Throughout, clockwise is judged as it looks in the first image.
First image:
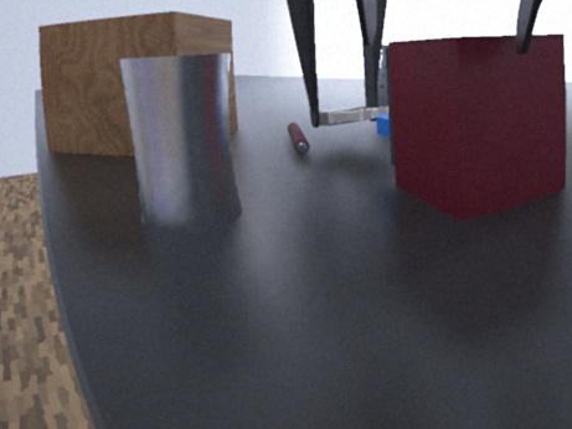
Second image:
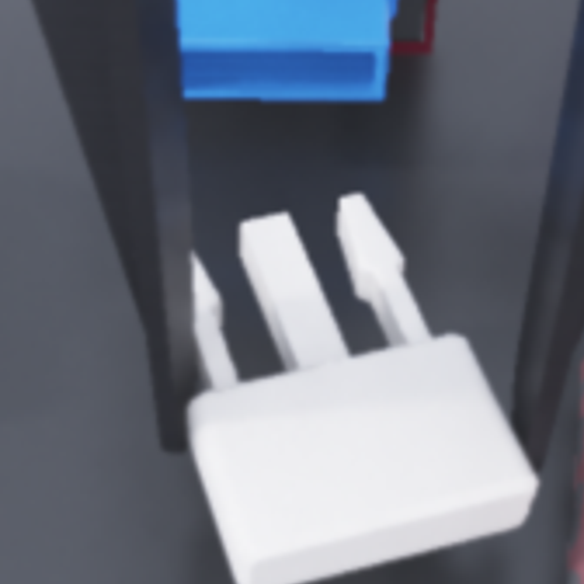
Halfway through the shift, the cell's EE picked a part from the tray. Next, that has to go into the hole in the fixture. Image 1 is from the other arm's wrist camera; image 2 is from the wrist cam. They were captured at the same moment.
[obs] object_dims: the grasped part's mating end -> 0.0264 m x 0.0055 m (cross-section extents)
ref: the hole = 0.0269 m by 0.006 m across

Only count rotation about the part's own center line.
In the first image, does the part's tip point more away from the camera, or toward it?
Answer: Toward
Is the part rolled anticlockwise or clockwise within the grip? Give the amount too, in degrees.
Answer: 2° anticlockwise
